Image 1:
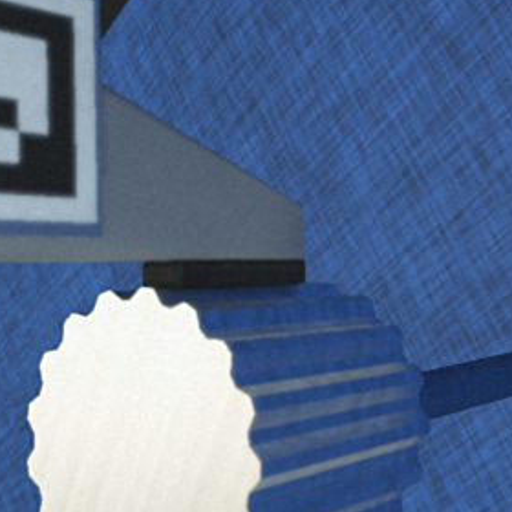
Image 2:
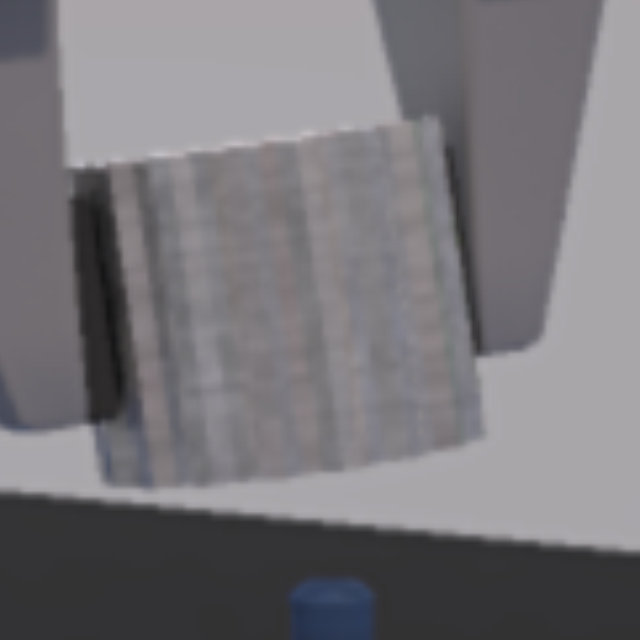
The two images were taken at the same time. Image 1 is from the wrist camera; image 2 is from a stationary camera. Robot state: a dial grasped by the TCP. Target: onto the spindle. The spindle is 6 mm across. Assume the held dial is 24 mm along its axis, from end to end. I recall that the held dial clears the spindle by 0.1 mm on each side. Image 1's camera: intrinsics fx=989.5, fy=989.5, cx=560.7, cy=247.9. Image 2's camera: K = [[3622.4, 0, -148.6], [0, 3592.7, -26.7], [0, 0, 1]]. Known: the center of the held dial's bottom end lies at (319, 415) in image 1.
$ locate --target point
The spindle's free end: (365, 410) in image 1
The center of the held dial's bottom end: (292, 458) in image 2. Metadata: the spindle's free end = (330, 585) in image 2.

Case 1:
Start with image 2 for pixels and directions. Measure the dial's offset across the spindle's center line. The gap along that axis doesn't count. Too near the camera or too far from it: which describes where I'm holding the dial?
Too far from it.
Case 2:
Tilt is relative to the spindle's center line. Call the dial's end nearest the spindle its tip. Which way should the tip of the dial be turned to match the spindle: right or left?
Left
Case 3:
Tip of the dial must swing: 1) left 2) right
1
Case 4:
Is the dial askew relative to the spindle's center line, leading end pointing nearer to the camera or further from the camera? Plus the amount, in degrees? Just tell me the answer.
nearer, 5°
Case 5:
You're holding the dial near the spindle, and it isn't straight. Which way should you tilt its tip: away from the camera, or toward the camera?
away
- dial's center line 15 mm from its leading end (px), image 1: (211, 438)
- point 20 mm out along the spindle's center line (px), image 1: (218, 447)
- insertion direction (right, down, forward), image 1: [0.56, -0.05, 0.82]
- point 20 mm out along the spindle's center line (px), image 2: (322, 315)
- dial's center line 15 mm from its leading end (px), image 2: (263, 257)
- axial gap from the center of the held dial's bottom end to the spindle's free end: 9 mm
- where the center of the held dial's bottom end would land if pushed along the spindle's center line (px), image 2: (296, 580)
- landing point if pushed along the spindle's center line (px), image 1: (381, 400)
